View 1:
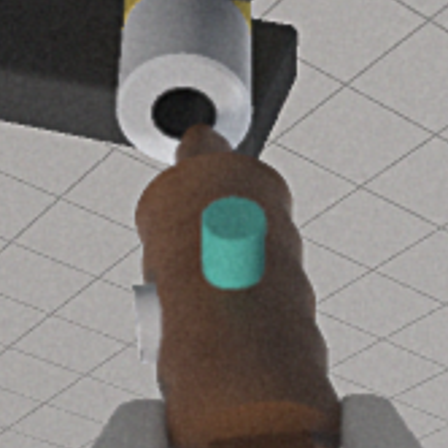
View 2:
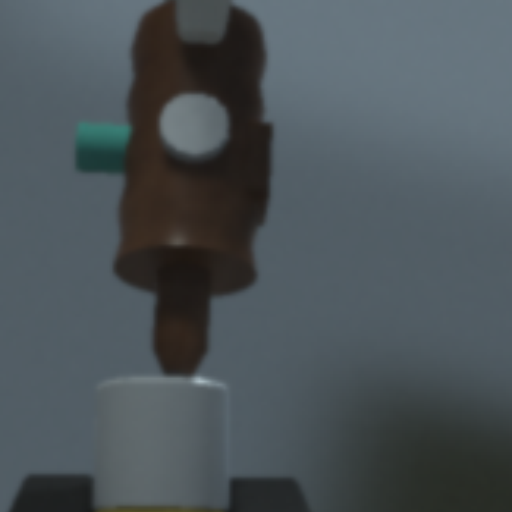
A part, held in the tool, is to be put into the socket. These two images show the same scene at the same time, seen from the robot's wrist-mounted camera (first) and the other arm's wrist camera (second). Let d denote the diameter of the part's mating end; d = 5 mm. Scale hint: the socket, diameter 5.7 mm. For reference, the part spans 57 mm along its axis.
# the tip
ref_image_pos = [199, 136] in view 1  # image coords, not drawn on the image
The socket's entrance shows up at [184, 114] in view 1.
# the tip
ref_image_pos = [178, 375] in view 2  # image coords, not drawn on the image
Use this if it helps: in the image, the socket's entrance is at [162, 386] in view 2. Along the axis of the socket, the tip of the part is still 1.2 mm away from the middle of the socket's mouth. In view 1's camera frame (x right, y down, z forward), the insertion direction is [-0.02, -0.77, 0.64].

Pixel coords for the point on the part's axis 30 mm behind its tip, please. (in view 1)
[250, 410]
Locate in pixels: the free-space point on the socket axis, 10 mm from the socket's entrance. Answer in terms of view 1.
[181, 191]
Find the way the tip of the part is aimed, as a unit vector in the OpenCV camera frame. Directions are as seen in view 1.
[-0.15, -0.79, 0.59]
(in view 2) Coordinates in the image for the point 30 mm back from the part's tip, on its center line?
[197, 69]
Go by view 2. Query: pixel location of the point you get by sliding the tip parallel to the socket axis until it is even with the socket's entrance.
[178, 388]
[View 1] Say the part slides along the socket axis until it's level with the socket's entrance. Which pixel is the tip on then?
[200, 127]
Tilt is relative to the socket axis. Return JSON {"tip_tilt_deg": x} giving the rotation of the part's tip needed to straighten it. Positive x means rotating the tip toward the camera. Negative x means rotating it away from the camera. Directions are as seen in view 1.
{"tip_tilt_deg": -2}
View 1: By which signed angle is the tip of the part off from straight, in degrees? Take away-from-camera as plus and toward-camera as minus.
-2°
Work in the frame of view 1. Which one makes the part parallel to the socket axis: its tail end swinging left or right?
Left
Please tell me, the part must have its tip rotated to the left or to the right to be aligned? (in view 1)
To the right.
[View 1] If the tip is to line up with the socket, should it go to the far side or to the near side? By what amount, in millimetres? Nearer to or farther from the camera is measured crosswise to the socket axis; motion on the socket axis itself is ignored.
Near side, 1.3 mm
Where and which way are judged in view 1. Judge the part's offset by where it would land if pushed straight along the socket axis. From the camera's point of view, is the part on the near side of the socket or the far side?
The far side.
